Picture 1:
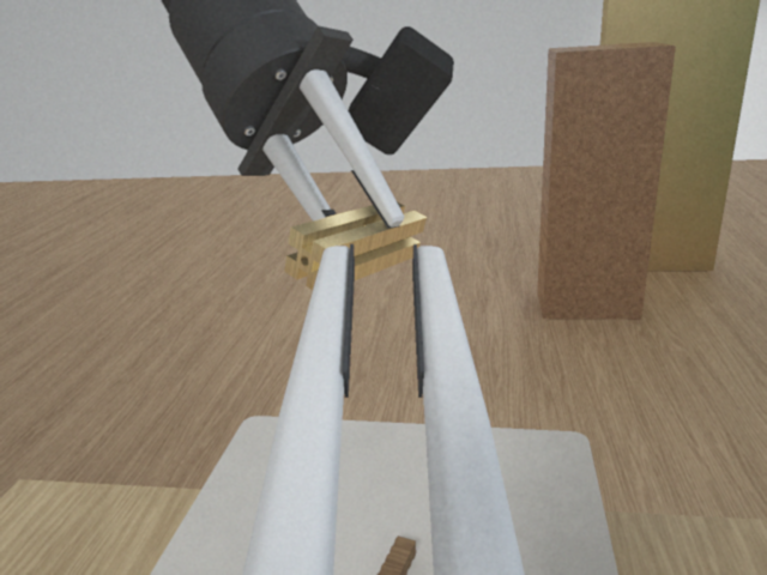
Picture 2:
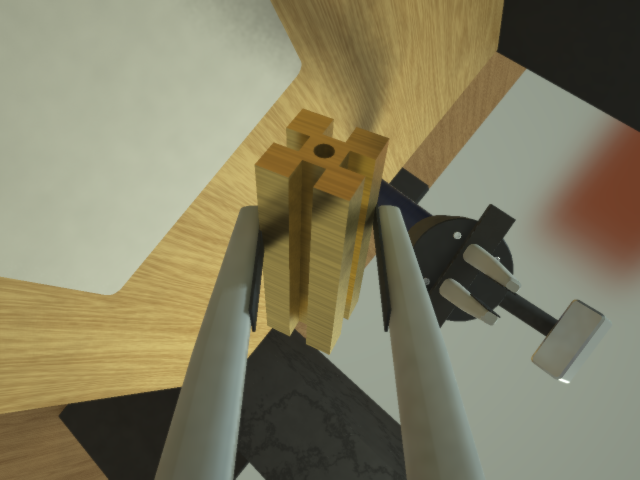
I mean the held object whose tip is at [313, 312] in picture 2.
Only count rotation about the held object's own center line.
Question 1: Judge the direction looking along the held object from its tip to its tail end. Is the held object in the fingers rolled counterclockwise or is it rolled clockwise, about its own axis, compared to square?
Counterclockwise
